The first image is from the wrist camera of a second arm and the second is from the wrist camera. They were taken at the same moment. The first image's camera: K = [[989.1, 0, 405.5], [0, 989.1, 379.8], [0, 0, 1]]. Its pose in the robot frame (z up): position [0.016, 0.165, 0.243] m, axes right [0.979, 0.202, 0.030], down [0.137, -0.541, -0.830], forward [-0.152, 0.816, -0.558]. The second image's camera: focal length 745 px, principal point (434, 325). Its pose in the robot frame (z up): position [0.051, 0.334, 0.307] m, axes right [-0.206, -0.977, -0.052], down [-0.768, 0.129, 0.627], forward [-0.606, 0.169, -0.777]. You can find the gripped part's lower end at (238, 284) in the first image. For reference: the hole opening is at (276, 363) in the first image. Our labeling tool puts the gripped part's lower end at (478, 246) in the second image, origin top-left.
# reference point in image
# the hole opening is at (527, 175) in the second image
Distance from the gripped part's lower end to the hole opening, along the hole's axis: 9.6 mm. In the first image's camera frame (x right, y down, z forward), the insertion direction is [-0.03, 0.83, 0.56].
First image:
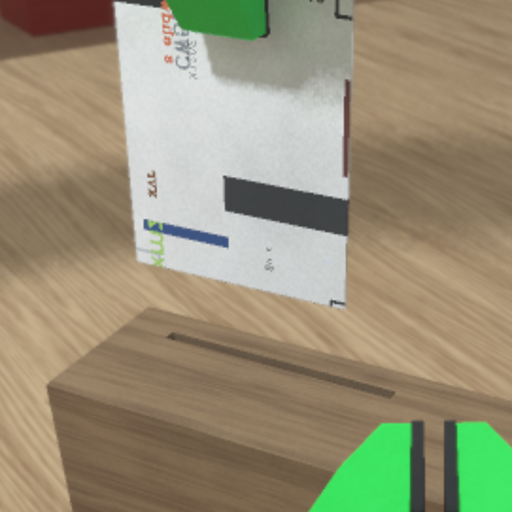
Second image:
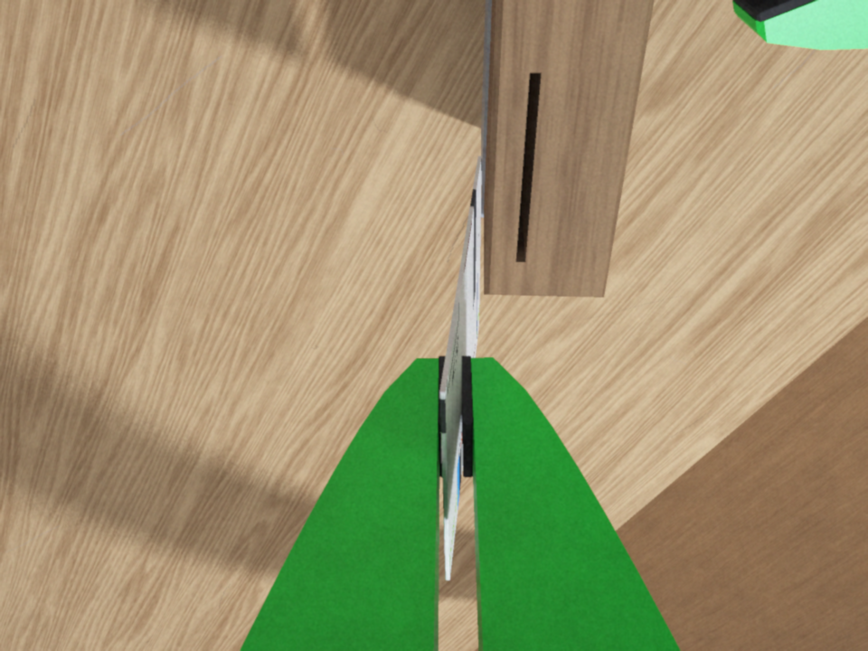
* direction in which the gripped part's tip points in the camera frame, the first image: [-0.06, 0.86, 0.50]

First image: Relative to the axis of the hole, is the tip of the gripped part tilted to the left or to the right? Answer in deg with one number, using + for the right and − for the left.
-2

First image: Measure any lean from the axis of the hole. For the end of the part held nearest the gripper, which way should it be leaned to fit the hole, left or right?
left
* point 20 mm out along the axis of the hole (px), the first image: (272, 283)
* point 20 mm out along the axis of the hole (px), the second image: (531, 213)
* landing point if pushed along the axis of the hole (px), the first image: (240, 320)
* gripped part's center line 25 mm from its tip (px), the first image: (234, 179)

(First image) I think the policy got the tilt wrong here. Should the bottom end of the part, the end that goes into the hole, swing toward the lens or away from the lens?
away

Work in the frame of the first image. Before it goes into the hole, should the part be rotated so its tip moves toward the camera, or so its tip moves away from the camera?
It should be rotated so its tip moves away from the camera.

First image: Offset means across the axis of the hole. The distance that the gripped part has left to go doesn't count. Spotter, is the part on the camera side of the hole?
No

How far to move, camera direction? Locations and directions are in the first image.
20 mm toward the camera.
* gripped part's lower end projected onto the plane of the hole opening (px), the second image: (478, 228)

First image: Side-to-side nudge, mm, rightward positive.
7 mm
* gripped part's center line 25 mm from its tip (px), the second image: (471, 301)

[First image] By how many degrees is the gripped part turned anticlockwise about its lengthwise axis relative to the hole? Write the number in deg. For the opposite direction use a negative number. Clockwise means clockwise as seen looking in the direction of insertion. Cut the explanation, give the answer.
+1
